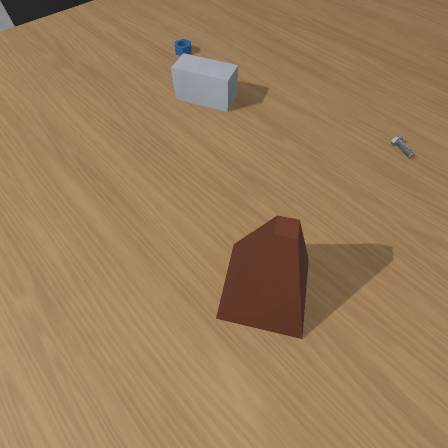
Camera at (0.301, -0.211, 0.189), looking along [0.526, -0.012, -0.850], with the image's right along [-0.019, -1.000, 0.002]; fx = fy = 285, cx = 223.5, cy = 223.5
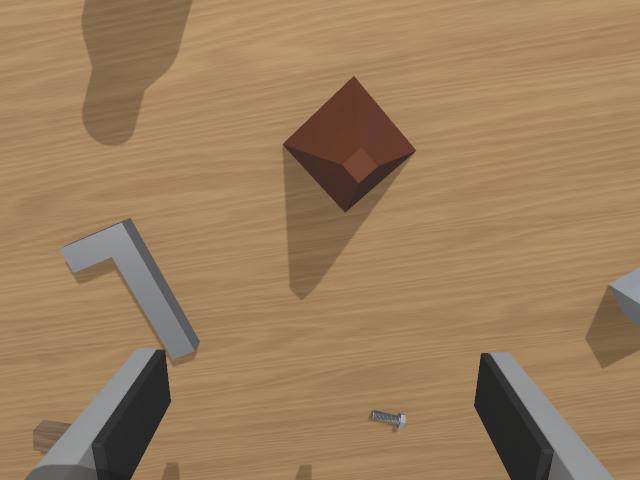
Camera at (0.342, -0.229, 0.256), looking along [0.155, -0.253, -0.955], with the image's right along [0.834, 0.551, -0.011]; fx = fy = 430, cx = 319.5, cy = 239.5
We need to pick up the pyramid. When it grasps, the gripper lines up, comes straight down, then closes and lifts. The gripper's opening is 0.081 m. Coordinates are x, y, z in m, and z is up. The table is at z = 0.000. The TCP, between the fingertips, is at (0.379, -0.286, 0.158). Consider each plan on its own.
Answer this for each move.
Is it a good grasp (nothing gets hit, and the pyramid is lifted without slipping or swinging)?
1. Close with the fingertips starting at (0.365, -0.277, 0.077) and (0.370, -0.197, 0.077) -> Yes
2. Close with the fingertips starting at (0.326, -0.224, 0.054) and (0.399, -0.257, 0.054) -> Yes
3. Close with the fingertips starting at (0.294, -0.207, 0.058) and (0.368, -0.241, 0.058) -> No
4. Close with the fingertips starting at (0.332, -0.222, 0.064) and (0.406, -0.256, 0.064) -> Yes
